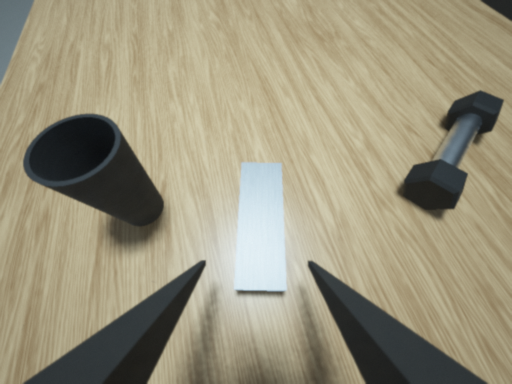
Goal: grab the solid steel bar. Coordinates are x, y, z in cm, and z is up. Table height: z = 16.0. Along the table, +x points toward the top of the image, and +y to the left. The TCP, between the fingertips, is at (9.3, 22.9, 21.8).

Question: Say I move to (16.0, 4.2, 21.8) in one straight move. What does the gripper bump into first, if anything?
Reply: Nothing

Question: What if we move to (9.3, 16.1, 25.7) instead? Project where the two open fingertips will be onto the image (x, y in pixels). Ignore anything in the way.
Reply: (313, 250) and (444, 251)

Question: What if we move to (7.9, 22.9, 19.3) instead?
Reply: (210, 287) and (303, 287)

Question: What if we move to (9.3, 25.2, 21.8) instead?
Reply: (175, 262) and (276, 262)

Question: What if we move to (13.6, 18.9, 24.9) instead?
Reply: (263, 189) and (370, 189)

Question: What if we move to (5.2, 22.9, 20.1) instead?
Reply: (204, 327) and (308, 328)

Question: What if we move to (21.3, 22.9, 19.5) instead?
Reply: (222, 149) and (290, 149)

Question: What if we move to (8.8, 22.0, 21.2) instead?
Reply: (219, 272) and (319, 272)
